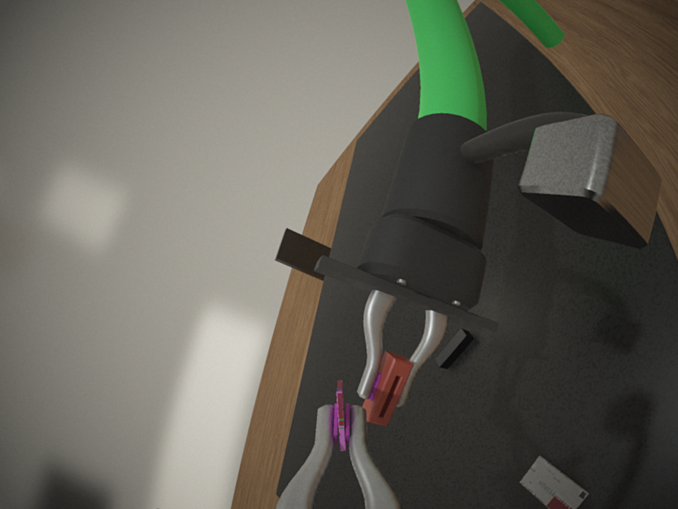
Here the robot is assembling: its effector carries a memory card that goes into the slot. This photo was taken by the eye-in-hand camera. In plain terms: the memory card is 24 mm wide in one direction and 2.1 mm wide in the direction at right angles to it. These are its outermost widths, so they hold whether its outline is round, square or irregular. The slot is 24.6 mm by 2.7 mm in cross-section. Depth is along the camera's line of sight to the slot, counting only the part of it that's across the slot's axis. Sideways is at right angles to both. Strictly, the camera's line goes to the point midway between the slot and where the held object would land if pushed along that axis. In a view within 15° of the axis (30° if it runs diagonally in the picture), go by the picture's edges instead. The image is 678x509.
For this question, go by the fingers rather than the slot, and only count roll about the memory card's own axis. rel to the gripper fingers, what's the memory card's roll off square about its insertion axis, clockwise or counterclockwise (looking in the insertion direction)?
counterclockwise

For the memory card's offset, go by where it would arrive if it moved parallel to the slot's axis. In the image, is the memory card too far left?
Yes

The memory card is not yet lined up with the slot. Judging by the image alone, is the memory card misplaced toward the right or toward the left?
Toward the left

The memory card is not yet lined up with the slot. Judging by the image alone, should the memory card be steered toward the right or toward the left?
Toward the right

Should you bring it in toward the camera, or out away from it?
Out away from it

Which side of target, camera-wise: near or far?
Near.

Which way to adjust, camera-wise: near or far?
Far.

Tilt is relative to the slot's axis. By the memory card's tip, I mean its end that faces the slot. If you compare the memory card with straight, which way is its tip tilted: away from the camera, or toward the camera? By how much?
Away from the camera, 15 degrees

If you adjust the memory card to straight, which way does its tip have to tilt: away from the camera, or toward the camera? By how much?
Toward the camera, 15 degrees

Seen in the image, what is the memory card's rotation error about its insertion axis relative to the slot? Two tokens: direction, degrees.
anticlockwise 24

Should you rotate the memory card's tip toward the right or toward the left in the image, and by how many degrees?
Toward the left, 2°

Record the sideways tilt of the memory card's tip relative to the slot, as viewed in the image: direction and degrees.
Right, 2°
